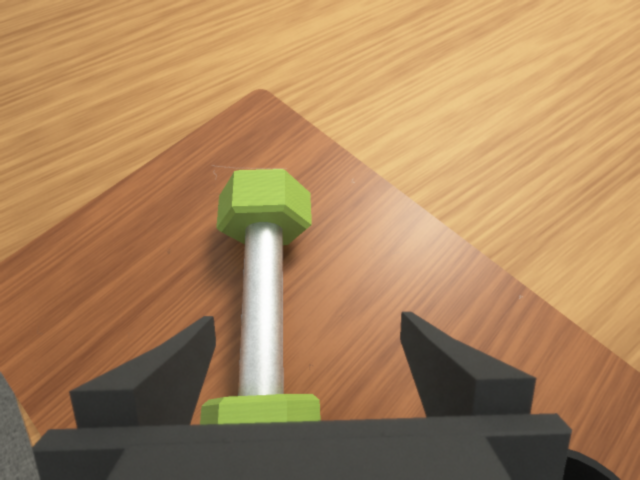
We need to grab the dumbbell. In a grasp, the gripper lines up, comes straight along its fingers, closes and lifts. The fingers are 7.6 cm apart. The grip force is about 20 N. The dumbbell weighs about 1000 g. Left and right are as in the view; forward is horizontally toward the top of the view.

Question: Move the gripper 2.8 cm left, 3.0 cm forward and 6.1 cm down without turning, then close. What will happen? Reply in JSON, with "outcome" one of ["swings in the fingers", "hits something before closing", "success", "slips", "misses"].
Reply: {"outcome": "success"}

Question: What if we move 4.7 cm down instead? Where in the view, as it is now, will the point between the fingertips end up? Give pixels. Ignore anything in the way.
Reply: [309, 346]

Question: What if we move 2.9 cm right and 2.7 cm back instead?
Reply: [384, 399]

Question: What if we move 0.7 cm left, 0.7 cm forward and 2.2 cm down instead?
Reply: [294, 322]

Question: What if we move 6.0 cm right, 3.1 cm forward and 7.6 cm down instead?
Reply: [403, 304]

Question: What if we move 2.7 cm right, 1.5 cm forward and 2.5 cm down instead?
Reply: [364, 306]

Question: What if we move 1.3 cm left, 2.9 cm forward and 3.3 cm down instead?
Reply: [286, 284]

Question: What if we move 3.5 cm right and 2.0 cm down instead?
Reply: [383, 337]

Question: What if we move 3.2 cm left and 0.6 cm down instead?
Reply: [232, 330]
